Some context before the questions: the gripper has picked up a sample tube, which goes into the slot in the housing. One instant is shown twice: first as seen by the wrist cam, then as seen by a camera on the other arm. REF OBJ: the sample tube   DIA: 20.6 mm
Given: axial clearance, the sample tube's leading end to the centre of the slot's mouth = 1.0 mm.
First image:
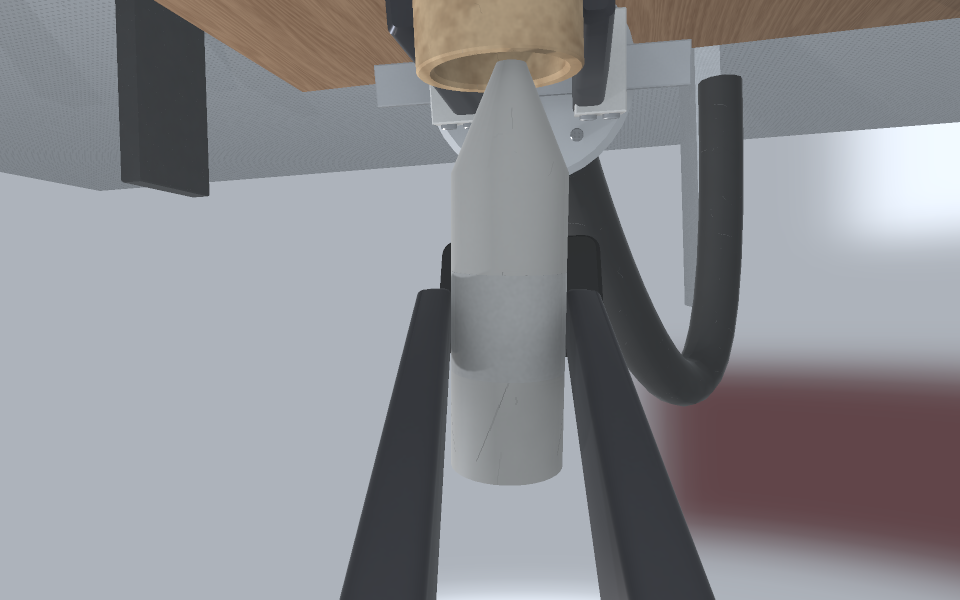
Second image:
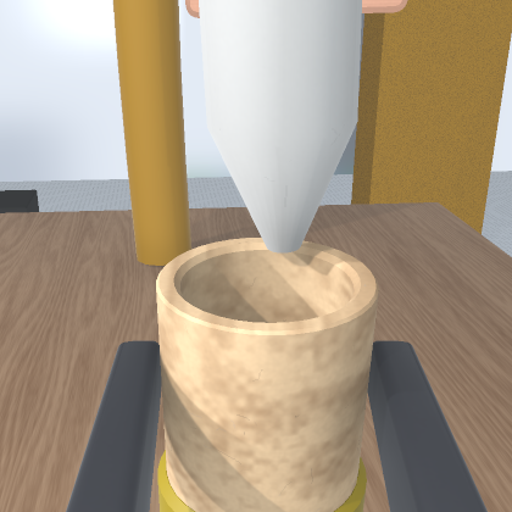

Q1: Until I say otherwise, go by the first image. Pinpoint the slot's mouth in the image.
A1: [499, 72]
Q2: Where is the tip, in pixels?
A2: [511, 63]
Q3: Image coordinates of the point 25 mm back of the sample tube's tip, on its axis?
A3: [509, 211]
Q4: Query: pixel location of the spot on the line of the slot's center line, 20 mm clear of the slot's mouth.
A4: [503, 181]
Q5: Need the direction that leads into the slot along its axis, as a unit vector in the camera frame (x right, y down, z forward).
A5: [-0.04, -0.99, -0.10]
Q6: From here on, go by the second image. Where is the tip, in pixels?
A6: [283, 245]
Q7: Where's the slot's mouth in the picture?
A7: [266, 278]
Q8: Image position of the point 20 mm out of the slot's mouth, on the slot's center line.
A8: [270, 134]
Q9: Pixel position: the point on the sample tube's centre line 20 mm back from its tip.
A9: [281, 109]
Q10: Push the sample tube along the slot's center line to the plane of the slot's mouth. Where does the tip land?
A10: [283, 252]
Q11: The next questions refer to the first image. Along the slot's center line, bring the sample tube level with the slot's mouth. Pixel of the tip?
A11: [510, 57]
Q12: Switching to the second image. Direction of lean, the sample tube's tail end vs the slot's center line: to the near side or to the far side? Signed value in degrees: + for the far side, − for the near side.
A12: -1
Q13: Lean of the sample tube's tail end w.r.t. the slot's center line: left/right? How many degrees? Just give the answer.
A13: 3° left
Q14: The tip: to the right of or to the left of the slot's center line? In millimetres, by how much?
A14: 2.3 mm right
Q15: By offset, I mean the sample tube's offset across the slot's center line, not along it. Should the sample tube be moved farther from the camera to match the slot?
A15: No
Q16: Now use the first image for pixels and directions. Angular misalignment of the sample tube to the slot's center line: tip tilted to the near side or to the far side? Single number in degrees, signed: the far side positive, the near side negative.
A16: -1
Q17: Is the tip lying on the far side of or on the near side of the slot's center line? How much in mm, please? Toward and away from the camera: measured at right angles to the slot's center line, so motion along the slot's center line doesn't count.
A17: 9.6 mm to the near side
